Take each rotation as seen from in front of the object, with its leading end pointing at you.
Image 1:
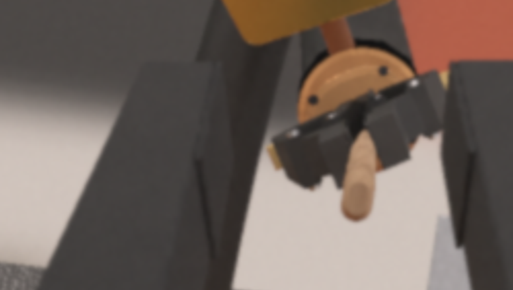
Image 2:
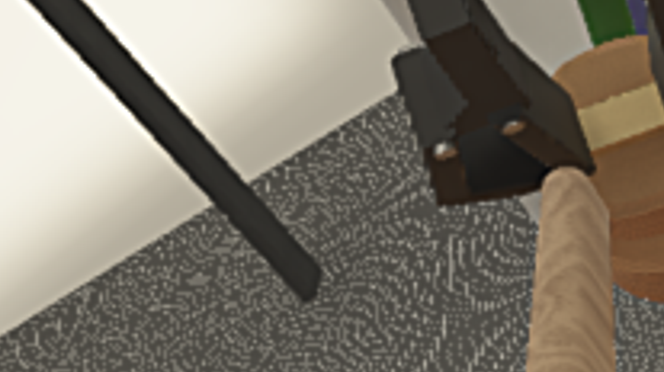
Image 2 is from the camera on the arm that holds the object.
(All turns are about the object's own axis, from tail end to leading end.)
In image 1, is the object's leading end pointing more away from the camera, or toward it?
toward
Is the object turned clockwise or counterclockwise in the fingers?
clockwise
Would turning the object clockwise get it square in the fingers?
no
